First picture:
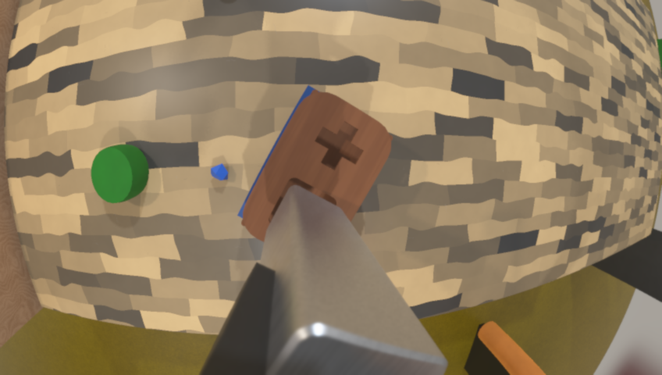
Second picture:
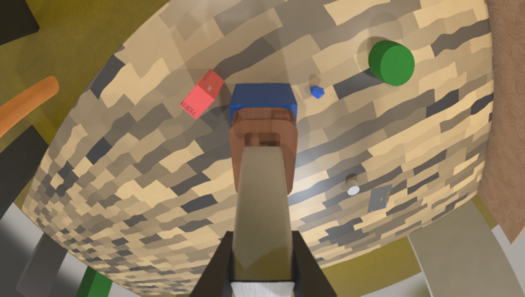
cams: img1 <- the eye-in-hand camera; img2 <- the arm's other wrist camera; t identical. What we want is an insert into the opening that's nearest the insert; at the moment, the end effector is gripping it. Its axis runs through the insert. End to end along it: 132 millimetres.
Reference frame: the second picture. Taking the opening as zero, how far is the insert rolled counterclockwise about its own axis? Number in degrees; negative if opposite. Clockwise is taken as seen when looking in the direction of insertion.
0
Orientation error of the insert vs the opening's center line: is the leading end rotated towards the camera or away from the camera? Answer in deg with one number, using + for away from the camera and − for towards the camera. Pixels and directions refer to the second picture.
0
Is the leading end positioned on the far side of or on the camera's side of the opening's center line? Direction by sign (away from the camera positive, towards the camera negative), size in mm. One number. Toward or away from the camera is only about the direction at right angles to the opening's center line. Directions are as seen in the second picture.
0
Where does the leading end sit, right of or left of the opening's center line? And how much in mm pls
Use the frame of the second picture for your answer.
0 mm
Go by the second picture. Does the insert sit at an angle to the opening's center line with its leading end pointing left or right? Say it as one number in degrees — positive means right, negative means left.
0
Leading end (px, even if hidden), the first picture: (304, 222)
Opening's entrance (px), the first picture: (302, 211)
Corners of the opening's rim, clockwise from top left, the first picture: (291, 175), (338, 200), (313, 245), (266, 222)
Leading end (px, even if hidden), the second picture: (262, 161)
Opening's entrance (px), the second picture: (262, 147)
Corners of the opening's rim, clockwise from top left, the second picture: (243, 132), (280, 132), (279, 161), (245, 161)
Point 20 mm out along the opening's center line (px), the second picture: (262, 158)
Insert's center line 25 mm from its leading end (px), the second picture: (262, 178)
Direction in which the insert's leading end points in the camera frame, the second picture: [0.00, -0.57, 0.82]
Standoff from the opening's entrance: 25 mm
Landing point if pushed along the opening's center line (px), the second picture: (262, 147)
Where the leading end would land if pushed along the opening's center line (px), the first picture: (302, 211)
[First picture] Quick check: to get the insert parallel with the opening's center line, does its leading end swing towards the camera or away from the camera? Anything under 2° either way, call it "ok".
ok
